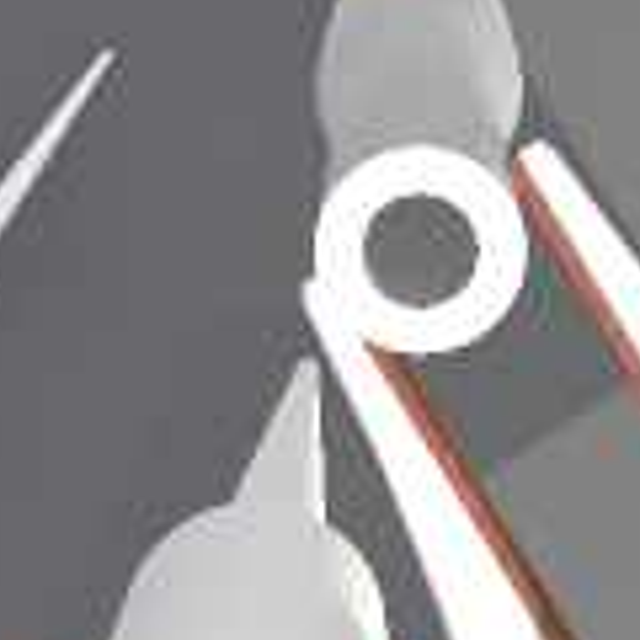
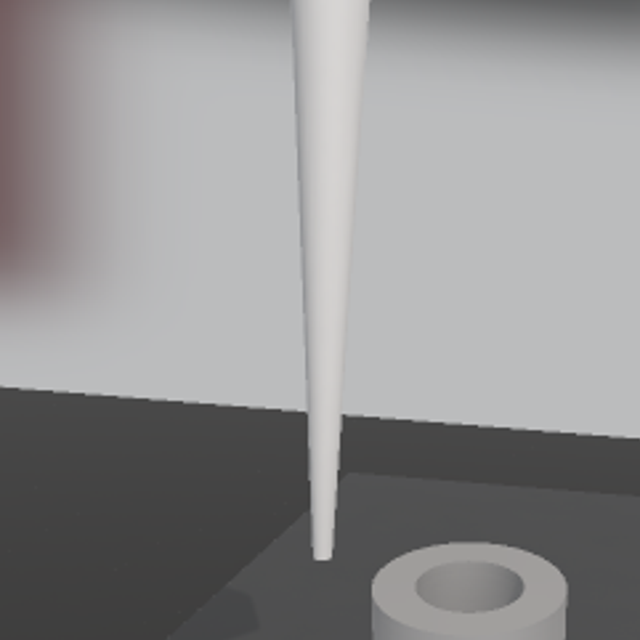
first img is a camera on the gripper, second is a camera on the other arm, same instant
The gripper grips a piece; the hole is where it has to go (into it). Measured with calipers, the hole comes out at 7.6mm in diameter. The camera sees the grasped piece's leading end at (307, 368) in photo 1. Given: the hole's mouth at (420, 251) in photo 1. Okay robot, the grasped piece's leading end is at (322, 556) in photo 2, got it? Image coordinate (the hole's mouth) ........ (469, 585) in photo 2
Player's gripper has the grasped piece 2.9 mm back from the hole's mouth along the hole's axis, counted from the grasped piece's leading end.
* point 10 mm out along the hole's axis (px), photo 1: (420, 287)
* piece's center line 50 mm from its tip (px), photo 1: (261, 597)
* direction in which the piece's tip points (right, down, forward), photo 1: [-0.01, -0.10, 1.00]
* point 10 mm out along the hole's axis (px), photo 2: (471, 452)
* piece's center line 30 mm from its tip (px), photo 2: (329, 91)
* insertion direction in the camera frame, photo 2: [-0.04, 0.93, 0.38]
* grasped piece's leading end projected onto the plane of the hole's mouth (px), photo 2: (324, 595)
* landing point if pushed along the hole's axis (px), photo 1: (309, 356)
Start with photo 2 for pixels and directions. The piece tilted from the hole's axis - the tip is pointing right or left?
left
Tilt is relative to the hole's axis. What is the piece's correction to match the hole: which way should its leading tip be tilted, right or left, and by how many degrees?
Right, 2.6 degrees
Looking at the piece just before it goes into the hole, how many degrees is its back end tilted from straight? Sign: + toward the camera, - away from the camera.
-2.9°
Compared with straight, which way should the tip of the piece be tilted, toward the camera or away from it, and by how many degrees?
Away from the camera, 2.9°
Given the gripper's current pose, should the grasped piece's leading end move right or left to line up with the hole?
right
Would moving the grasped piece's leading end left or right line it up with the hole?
right
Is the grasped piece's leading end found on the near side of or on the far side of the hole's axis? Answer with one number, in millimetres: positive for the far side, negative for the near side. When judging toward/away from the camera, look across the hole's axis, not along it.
-1
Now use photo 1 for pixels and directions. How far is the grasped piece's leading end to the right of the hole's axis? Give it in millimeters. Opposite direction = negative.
-7
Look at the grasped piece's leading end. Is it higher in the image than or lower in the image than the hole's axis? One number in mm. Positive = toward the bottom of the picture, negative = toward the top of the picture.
7
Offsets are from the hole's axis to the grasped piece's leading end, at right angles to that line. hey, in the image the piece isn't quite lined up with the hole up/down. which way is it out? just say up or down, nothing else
down
